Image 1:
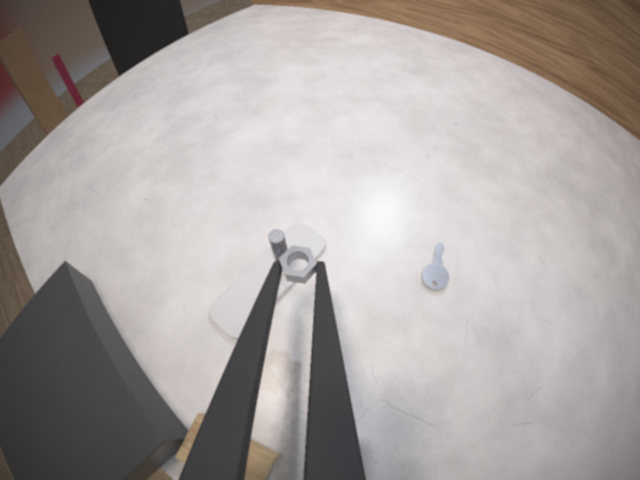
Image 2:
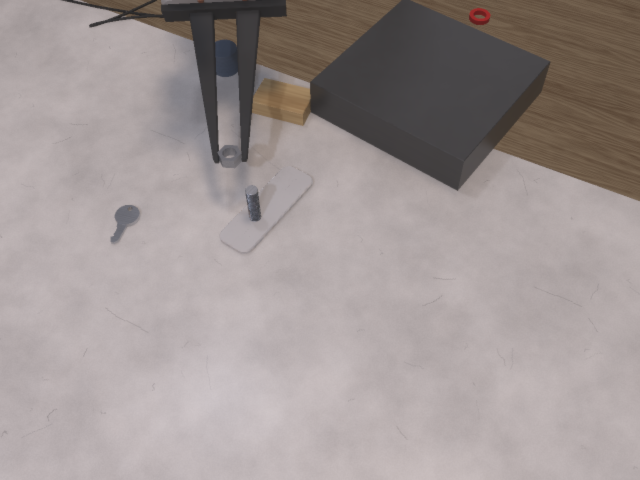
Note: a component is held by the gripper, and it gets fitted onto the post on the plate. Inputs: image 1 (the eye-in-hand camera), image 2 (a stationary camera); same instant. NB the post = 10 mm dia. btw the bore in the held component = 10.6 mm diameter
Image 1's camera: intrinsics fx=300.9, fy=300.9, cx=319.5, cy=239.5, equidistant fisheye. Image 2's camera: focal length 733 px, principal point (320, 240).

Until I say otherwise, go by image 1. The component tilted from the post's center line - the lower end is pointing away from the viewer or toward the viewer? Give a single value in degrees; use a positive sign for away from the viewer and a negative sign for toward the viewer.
0.0
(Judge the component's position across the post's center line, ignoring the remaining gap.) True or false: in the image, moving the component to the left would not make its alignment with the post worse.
True
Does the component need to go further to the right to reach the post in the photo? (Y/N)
N
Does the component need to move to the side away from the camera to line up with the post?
Yes
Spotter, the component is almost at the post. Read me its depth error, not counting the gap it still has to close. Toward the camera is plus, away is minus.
+27.6 mm
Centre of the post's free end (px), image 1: (276, 235)
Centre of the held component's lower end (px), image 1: (299, 268)
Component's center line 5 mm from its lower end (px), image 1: (298, 264)
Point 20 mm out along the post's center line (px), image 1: (270, 214)
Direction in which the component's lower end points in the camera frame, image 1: [0.03, 0.52, 0.85]
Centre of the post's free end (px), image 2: (251, 189)
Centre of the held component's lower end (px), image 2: (230, 160)
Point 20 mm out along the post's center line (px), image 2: (249, 172)
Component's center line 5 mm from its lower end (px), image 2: (229, 155)
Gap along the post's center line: 7.3 mm
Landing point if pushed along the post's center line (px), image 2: (231, 166)
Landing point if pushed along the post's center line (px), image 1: (300, 274)
